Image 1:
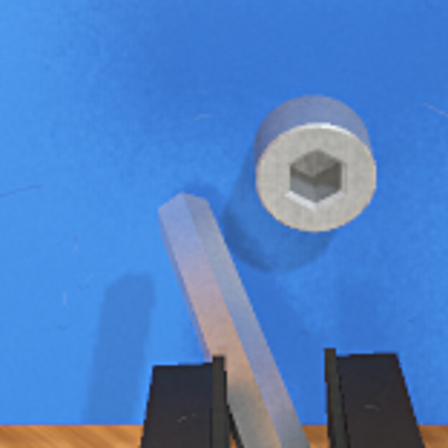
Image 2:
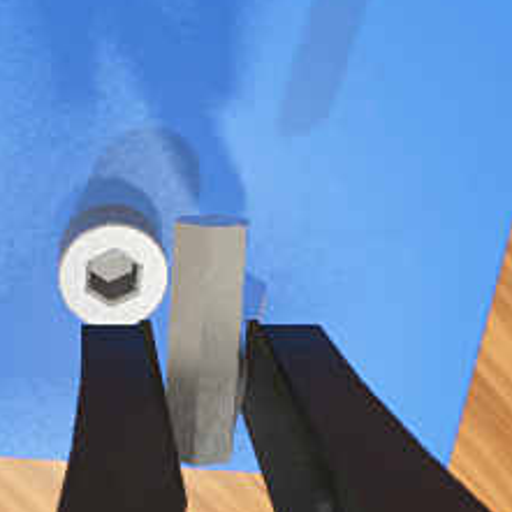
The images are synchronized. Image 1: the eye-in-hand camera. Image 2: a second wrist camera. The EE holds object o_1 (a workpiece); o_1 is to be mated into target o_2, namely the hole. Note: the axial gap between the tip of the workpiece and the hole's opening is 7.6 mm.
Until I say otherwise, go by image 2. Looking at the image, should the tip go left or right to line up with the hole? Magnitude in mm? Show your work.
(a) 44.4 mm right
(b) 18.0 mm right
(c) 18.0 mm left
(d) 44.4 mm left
Tip at [242, 295], hole at [113, 277]
Gap along the axis ≈ 7.6 mm
Pushed straight in, it lands at [235, 277]
Its miss has a component of 117.1 px right
Scale that way ≈ 6.51 px/mm
Offset = 117.1 / 6.51 = 18.0 mm
So: c

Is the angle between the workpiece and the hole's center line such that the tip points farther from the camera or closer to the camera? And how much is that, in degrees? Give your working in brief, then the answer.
Tip at [242, 295]
50 mm back along its center line: [207, 395]
If it were straight, that would be at [312, 462]
The difference has a component of 83.1 px closer to the camera
At about 8.02 px/mm, that's 83.1 / 8.02 = 10.4 mm
Its rear end leans asin(10.4 / 50) = 12° that way, so its tip points farther from the camera
So: 12° farther

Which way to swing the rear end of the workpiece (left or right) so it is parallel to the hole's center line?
Right
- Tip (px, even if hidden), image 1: [182, 213]
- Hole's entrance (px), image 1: [316, 180]
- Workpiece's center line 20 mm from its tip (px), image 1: [217, 304]
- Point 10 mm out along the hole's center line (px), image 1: [320, 213]
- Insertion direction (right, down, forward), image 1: [-0.01, -0.37, 0.93]
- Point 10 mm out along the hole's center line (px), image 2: [117, 301]
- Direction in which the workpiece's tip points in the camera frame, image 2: [0.23, -0.30, 0.93]
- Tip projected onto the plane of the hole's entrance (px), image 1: [183, 188]

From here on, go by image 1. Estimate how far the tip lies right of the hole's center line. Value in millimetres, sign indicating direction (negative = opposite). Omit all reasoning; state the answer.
-18.8

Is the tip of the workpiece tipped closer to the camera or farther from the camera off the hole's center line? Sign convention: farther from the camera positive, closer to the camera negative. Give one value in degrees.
-8

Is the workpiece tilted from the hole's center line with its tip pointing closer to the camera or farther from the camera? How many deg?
8° closer
